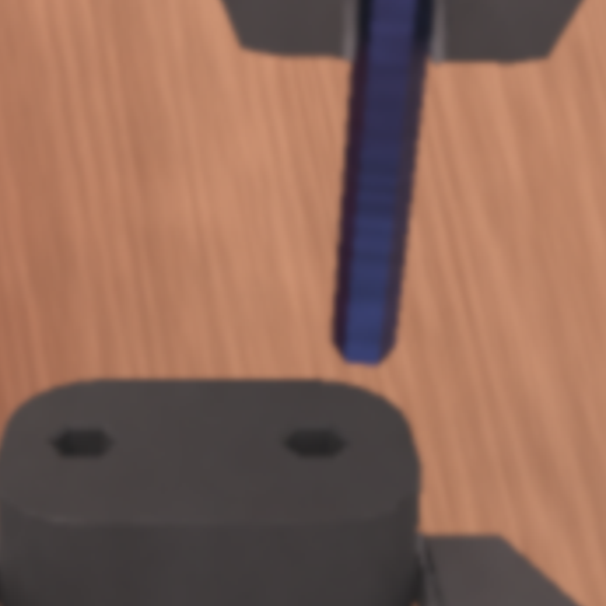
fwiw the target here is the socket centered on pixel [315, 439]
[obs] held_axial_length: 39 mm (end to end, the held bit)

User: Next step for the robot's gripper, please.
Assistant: Tilt the held bit's back end 18.5 degrees away from the camera, pivoting on its tip. Turn it 9.1 degrees counterclockwise, as seen from its back end. Move the held bit 3.7 mm left and 7.2 mm away from the camera. Then guide it straight in.
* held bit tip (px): [362, 347]
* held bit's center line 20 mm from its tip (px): [381, 144]
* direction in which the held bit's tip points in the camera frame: [-0.01, 0.82, 0.58]
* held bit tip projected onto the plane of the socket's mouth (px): [357, 486]
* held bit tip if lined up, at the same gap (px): [319, 307]
